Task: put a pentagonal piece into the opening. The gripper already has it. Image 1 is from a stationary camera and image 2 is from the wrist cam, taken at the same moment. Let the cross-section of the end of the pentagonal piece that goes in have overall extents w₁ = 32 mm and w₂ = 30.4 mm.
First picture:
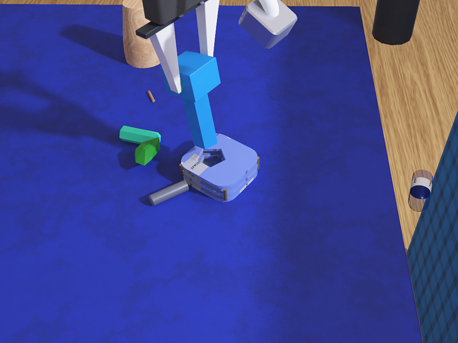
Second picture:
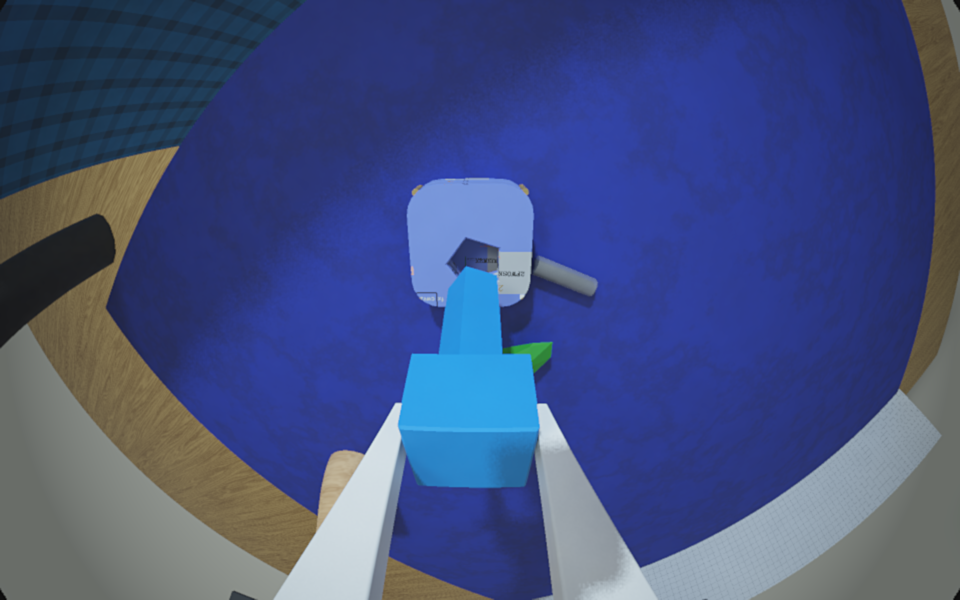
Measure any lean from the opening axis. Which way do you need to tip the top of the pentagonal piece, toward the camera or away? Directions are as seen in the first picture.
toward
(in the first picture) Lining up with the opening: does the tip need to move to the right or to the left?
right
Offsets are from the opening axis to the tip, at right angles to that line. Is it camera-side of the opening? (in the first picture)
No.
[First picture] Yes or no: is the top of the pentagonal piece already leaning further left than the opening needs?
yes
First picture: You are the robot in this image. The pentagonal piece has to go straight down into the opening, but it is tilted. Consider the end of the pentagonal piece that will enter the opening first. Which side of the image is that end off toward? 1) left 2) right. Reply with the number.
2
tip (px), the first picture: (206, 142)
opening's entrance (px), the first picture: (211, 156)
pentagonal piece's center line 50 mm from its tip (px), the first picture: (199, 111)
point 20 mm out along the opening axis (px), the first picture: (210, 145)
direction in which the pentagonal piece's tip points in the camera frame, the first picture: [0.15, 0.75, 0.64]
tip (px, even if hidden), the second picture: (474, 287)
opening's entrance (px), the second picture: (475, 264)
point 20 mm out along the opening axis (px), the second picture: (475, 276)
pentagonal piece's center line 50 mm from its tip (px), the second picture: (473, 341)
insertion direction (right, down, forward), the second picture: [0.00, -0.45, 0.89]
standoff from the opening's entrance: 22 mm
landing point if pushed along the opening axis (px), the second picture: (475, 274)
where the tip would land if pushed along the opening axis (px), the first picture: (207, 154)
